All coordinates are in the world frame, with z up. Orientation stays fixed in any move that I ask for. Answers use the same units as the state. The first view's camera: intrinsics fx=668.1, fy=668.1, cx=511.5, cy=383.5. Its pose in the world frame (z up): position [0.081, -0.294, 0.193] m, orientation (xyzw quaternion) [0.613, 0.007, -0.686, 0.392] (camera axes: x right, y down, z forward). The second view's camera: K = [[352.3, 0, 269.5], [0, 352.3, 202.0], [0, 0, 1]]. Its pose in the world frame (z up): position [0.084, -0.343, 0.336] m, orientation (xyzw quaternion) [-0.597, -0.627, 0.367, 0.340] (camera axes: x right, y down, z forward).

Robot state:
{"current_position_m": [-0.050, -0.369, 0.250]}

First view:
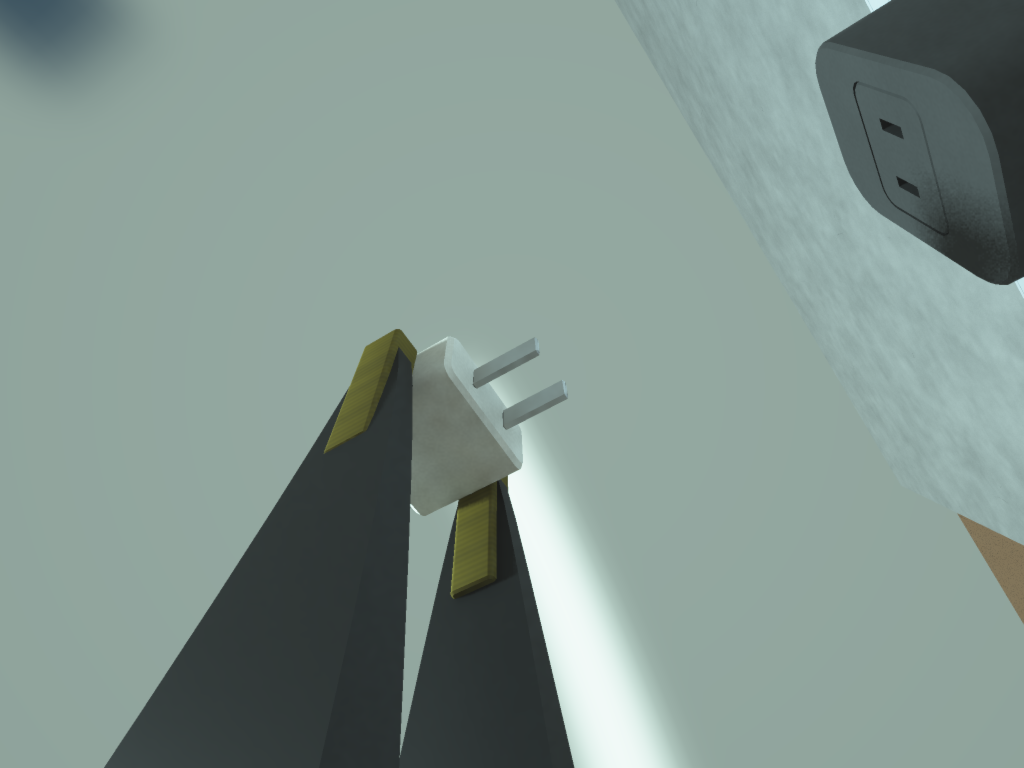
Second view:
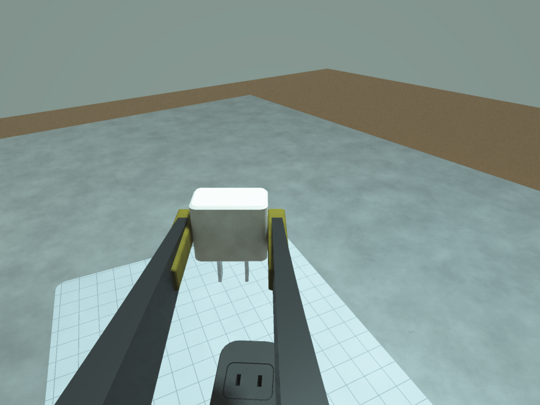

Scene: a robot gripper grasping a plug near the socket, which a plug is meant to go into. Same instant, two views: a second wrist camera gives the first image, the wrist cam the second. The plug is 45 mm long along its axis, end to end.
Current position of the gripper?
[-0.050, -0.369, 0.250]
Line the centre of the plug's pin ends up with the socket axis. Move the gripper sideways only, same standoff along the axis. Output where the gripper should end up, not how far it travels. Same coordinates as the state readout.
[-0.048, -0.365, 0.250]
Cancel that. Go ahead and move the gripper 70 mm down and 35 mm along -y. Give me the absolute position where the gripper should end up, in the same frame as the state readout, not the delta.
[-0.050, -0.404, 0.180]
